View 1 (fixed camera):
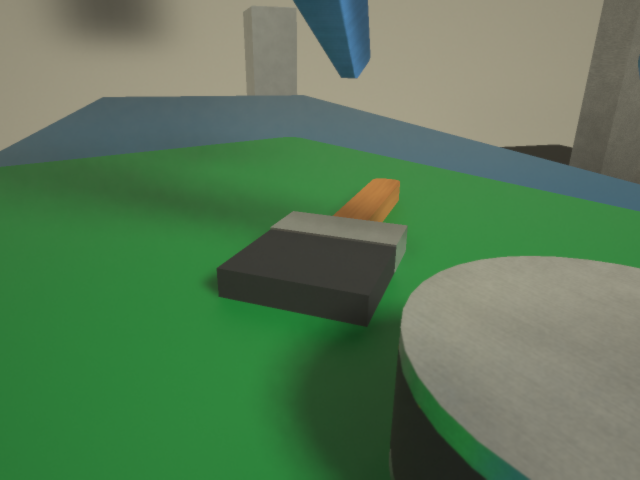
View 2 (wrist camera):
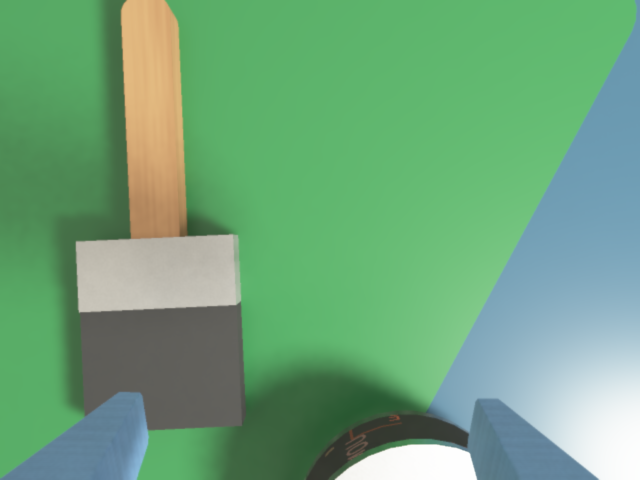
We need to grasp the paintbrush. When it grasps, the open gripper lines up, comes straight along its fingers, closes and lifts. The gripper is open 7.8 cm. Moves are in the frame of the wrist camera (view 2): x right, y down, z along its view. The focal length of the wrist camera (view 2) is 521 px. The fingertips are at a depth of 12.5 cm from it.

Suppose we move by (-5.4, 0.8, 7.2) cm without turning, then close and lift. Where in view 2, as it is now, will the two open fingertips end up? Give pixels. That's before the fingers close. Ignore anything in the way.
(65, 373) and (273, 377)

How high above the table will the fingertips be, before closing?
0.8 cm

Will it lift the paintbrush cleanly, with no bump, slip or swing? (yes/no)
yes
